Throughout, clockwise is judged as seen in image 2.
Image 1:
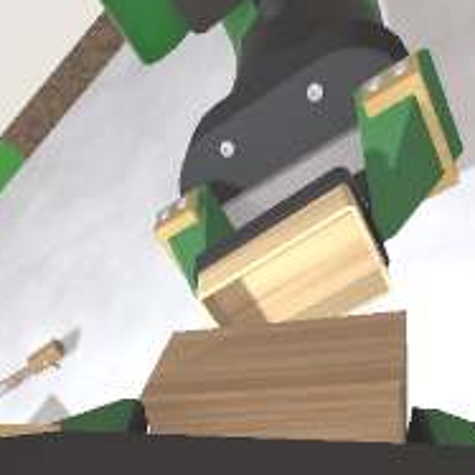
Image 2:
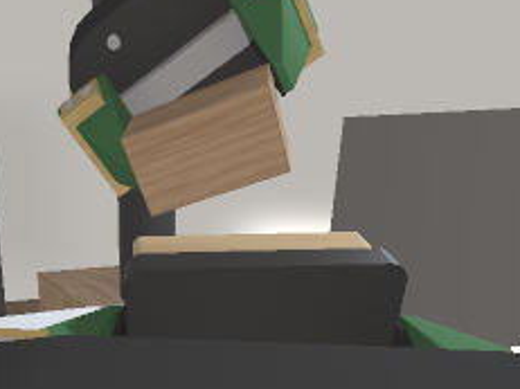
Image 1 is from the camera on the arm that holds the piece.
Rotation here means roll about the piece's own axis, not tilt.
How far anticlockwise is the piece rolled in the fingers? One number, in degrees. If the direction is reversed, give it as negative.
-12
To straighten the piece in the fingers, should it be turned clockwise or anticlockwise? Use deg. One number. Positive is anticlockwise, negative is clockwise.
12
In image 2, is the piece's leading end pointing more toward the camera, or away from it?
Toward
